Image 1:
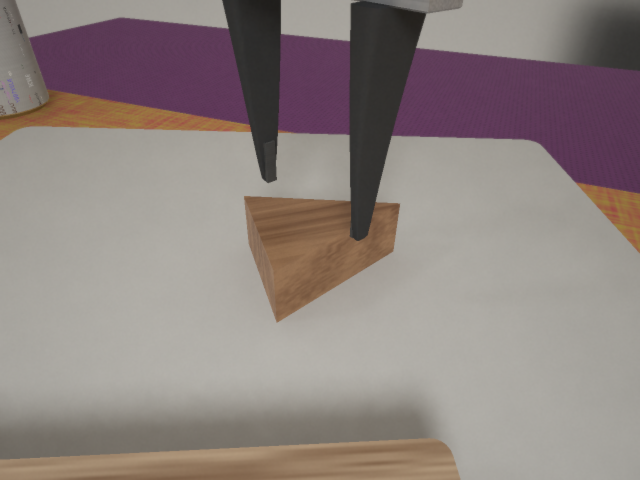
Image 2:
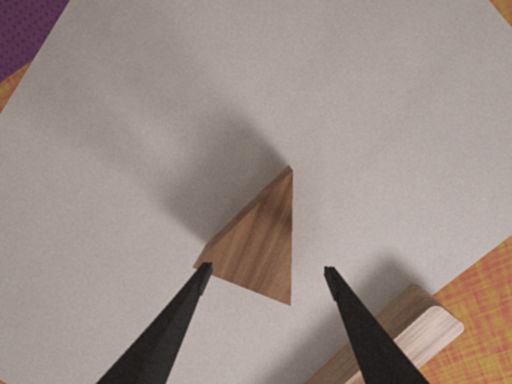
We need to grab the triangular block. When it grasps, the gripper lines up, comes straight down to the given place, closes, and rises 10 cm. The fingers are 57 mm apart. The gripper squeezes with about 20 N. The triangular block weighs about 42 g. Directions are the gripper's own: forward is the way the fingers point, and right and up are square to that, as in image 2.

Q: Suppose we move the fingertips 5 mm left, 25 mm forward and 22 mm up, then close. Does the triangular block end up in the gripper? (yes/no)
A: yes

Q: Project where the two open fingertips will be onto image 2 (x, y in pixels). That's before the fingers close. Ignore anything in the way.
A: (213, 212) and (308, 214)

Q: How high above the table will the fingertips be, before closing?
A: 18 mm
